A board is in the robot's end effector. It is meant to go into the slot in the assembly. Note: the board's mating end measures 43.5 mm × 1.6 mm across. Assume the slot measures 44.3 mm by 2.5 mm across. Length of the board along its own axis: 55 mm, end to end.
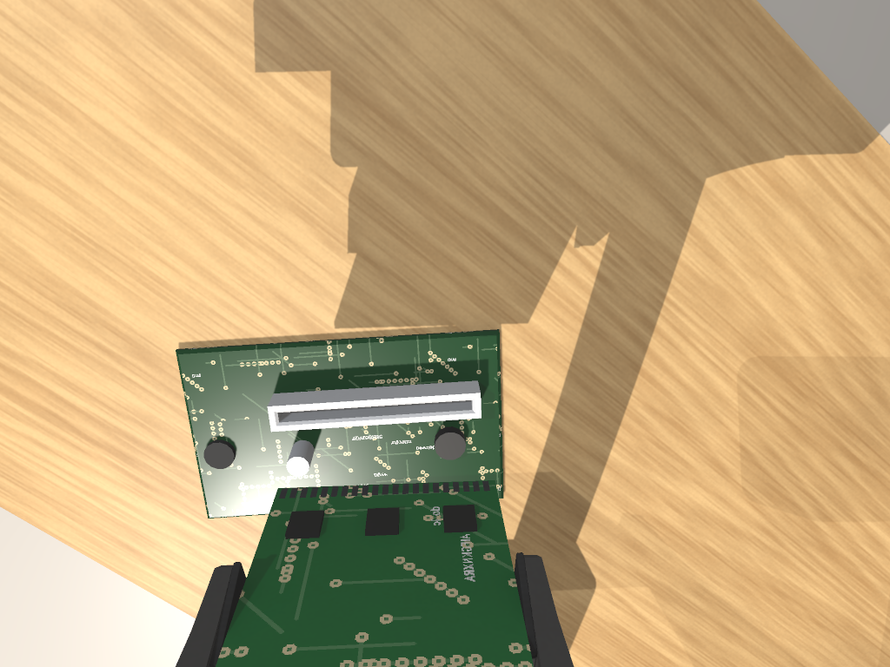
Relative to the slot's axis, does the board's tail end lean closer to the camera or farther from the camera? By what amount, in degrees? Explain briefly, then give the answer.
If it were straight, the board would be seen about 32° from end-on
It's seen about 32° from end-on
Its tail end leans 32 - 32 = 0°
Answer: 0°

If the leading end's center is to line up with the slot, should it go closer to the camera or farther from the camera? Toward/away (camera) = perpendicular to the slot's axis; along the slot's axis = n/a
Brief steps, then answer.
Leading end at [387, 487], slot at [375, 412]
Gap along the axis ≈ 21.3 mm
Pushed straight in, it lands at [391, 436]
Its miss has a component of 22.9 px farther from the camera
Scale that way ≈ 3.92 px/mm
Offset = 22.9 / 3.92 = 5.8 mm
Answer: Closer

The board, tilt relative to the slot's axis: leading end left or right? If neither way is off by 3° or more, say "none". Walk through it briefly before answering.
Leading end at [387, 487]
30 mm back along its center line: [380, 589]
If it were straight, that would be at [380, 589]
The difference has a component of 0.0 px right
At about 6.28 px/mm, that's 0.0 / 6.28 = 0.0 mm
Its tail end leans asin(0.0 / 30) = 0° that way
Answer: none

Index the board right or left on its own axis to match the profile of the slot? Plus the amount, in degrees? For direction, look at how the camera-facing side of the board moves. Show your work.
Across its leading end, its midline runs from [279, 490] to [493, 483]
Matched to the slot, that would run from [280, 494] to [493, 479]
So it's rolled about 2° right
Answer: 2° left

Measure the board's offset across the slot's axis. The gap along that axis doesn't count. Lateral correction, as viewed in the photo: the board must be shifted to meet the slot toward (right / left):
Left
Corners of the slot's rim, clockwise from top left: [277, 413], [472, 401], [472, 411], [278, 423]
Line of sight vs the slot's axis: 26°
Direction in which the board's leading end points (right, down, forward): [-0.05, -0.32, 0.94]
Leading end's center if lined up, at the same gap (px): [369, 459]
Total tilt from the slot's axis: 0°
